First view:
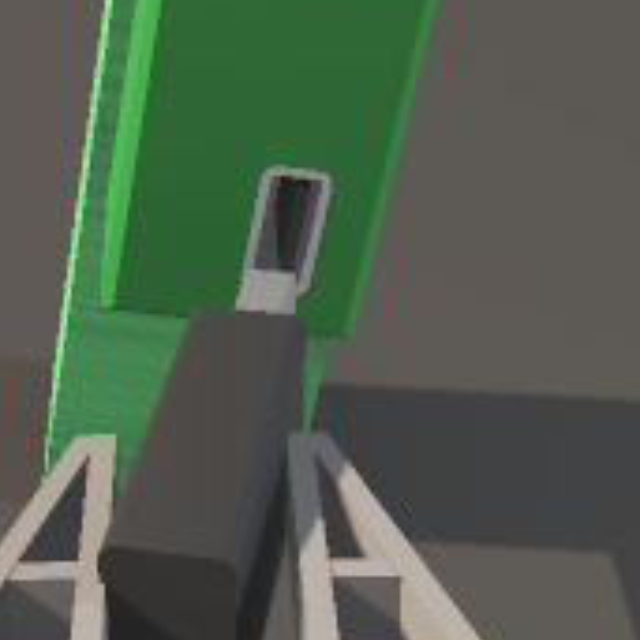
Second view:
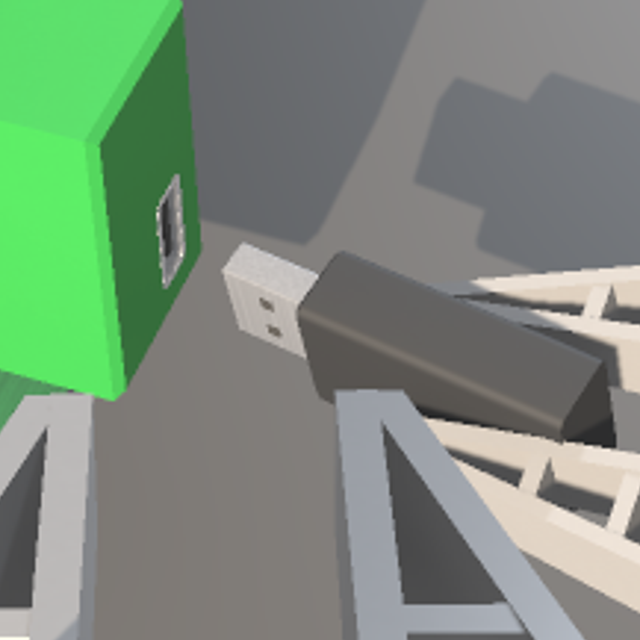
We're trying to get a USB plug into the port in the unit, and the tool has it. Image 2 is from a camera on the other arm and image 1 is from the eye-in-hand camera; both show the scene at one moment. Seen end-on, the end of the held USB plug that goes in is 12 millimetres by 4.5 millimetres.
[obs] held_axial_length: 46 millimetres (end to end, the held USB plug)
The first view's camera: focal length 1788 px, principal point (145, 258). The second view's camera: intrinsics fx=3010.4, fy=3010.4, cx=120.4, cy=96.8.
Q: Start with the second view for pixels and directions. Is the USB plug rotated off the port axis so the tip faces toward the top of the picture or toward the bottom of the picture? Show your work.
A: Tip at (239, 285)
30 mm back along its center line: (464, 383)
If it were straight, that would be at (488, 350)
The difference has a component of 37.0 px toward the bottom of the picture
At about 9.01 px/mm, that's 37.0 / 9.01 = 4.1 mm
Its rear end leans asin(4.1 / 30) = 8° that way, so its tip points toward the top of the picture
=> Up
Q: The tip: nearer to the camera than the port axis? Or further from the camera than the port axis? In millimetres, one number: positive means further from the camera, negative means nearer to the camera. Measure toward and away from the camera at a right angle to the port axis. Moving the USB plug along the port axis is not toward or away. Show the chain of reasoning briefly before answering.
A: The second view: tip at (239, 285), port at (171, 232)
The first view: tip at (270, 326), port at (285, 232)
Let g be the gap along the axis, d the offset away from the second view's camera, and s the offset downward in the second view
s ≈ 4.0 mm
In the second view it looks 9.2 mm out along the axis: 0.95 g + 0.31 d = 9.2
In the first view it looks 8.6 mm out along the axis: 0.54 g + 0.76 d + 0.37 s = 8.6
Solving: g = 8.6 mm, d = 3.2 mm
=> +3.2
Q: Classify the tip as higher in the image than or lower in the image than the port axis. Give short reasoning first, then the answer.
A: Tip at (239, 285), port at (171, 232)
Gap along the axis ≈ 8.6 mm
Pushed straight in, it lands at (170, 267)
Its miss has a component of 34.4 px toward the bottom of the picture
Scale that way ≈ 8.65 px/mm
Offset = 34.4 / 8.65 = 4.0 mm
=> Lower
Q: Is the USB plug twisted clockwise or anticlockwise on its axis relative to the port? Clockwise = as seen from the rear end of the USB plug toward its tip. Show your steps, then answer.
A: Across its tip, its midline runs from (229, 300) to (250, 271)
Matched to the port, that would run from (229, 297) to (250, 273)
So it's rolled about 10° anticlockwise
=> Anticlockwise
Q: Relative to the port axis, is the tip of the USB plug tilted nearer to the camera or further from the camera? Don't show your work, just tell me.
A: Further
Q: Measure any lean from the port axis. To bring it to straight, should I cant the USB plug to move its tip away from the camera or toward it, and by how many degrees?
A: Tip toward the camera, 10°
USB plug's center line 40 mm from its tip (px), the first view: (183, 602)
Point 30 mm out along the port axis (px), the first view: (303, 430)
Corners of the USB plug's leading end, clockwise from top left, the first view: (247, 267), (296, 272), (293, 382), (246, 377)
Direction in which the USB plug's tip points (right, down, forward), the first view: [0.22, -0.48, 0.85]
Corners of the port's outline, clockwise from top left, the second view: (176, 180), (182, 254), (166, 283), (159, 208)
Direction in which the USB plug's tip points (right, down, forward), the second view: [-0.81, -0.33, 0.49]
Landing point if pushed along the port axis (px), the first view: (267, 274)
